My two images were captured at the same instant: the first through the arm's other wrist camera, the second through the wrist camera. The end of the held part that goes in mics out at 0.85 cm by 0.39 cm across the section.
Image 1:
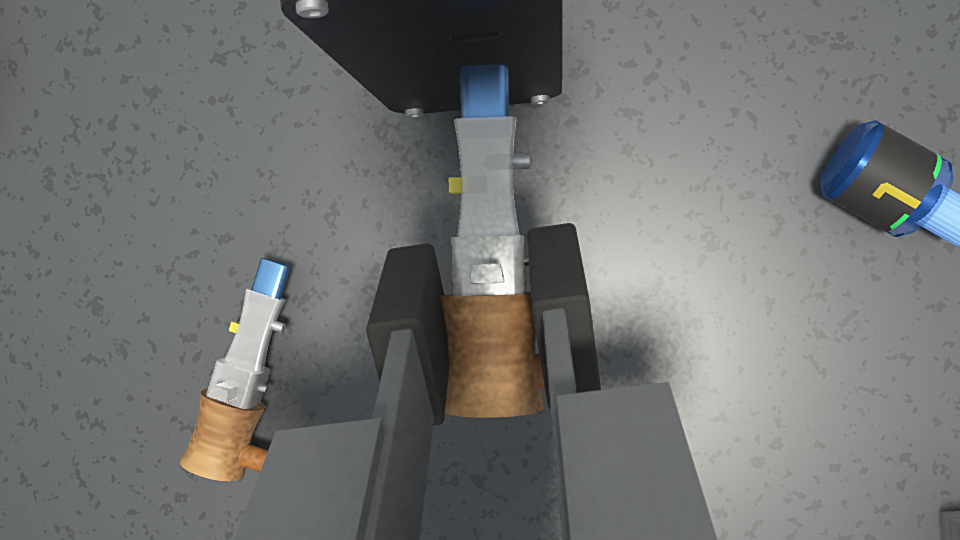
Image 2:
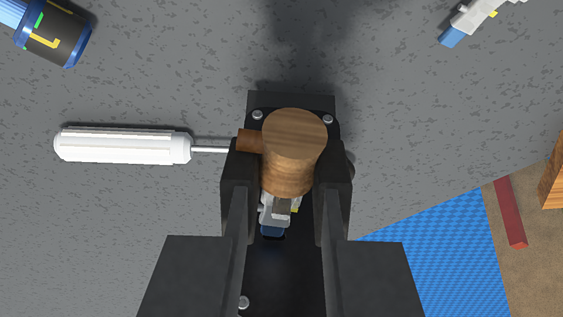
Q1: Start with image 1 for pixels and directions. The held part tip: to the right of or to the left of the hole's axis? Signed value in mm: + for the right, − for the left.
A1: 1.0

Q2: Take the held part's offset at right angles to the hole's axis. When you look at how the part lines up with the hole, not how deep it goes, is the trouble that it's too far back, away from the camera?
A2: No

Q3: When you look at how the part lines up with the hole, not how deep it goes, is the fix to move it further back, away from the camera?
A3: Yes

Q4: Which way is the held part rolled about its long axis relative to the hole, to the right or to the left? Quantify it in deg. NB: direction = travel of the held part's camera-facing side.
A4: Right, 3°

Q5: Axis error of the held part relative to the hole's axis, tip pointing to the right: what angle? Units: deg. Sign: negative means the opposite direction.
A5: 3
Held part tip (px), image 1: [483, 67]
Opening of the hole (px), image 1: [475, 37]
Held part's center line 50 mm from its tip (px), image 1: [491, 350]
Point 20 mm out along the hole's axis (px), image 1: [485, 148]
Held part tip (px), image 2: [271, 231]
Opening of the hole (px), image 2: [274, 234]
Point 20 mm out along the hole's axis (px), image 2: [277, 209]
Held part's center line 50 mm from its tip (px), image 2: [289, 154]
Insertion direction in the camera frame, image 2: [-0.07, 0.57, 0.82]
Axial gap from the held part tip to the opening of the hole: 6.0 mm
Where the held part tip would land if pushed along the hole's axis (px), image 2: [271, 238]
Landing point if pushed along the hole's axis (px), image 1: [481, 33]

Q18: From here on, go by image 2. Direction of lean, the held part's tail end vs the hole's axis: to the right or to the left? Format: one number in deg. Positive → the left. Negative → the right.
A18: -3

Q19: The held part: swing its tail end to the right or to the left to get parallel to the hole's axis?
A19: Left
